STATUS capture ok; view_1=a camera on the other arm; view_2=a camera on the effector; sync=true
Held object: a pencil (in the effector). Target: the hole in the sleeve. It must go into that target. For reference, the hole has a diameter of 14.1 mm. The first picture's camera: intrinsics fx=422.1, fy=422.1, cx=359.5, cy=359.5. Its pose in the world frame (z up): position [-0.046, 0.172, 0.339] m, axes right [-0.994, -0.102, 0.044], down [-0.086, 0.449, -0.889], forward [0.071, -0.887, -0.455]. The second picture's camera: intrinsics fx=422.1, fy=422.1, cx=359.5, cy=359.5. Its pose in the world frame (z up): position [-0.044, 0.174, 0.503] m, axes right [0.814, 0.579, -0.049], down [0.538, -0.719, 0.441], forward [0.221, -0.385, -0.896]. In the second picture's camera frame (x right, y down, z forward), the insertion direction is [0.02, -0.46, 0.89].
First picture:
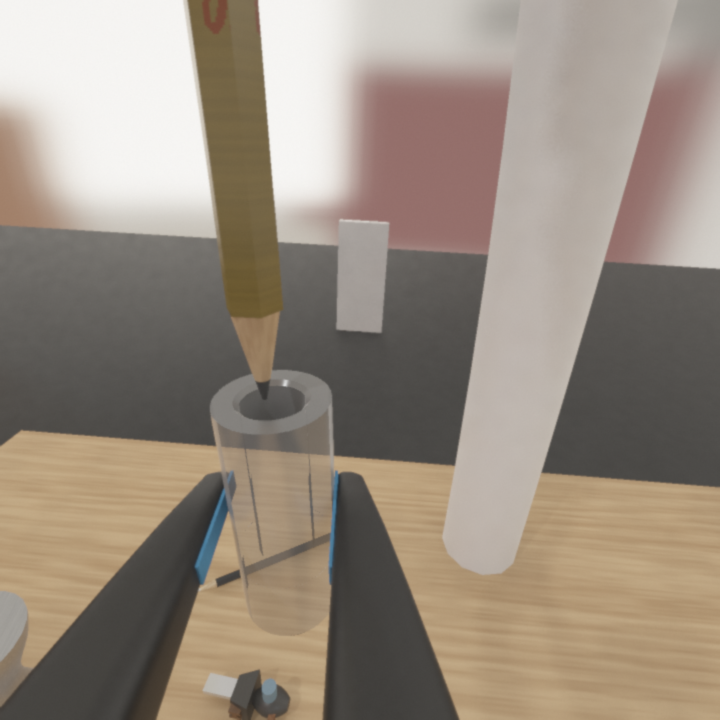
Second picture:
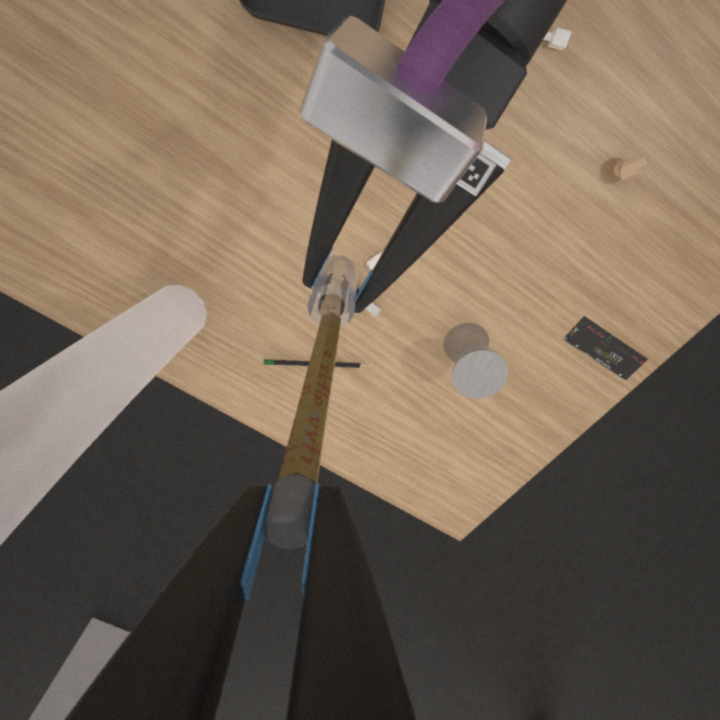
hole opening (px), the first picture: [272, 398]
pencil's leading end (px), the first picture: [264, 398]
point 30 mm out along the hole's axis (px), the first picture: [257, 255]
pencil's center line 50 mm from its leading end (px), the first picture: [234, 125]
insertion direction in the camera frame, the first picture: [0.00, 0.89, 0.45]
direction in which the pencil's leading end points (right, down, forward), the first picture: [-0.01, 0.89, 0.45]
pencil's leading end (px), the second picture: [334, 307]
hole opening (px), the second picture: [331, 307]
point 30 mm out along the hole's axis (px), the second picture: [326, 330]
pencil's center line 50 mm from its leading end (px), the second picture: [325, 349]
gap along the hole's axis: 0.4 mm
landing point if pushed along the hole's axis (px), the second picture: [334, 307]
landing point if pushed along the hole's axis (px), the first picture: [265, 400]

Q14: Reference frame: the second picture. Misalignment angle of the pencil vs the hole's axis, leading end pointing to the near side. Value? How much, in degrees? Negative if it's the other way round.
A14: 0

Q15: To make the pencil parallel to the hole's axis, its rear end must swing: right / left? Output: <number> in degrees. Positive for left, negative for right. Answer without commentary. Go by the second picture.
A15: 0

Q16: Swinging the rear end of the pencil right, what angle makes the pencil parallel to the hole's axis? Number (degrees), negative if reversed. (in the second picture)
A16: 0
